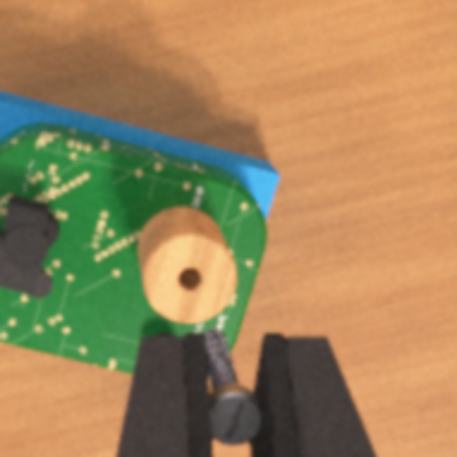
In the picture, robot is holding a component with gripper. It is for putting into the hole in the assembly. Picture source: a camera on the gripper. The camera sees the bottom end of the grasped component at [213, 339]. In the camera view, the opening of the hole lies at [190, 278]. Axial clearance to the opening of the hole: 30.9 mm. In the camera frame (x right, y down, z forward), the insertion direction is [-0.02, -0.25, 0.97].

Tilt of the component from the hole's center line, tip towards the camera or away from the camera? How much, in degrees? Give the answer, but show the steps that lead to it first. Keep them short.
If it were straight, the component would be seen about 21° from end-on
It's seen about 20° from end-on
Its rear end leans 21 - 20 = 1° towards the camera, so its tip points away from the camera
=> 1° away

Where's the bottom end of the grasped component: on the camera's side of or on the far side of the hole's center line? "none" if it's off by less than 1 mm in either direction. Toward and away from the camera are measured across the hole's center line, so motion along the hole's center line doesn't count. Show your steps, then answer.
Tip at [213, 339], hole at [190, 278]
Gap along the axis ≈ 30.9 mm
Pushed straight in, it lands at [189, 264]
Its miss has a component of 13.7 px towards the camera
Scale that way ≈ 6.67 px/mm
Offset = 13.7 / 6.67 = 2.1 mm
=> camera's side

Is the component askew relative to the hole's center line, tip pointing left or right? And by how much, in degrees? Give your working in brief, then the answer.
Tip at [213, 339]
20 mm back along its center line: [230, 405]
If it were straight, that would be at [235, 407]
The difference has a component of 3.6 px left
At about 9.92 px/mm, that's 3.6 / 9.92 = 0.4 mm
Its rear end leans asin(0.4 / 20) = 1° that way, so its tip points right
=> 1° right
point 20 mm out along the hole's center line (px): [204, 325]
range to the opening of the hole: 16.8 cm
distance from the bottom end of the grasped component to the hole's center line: 2.1 mm
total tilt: 2°
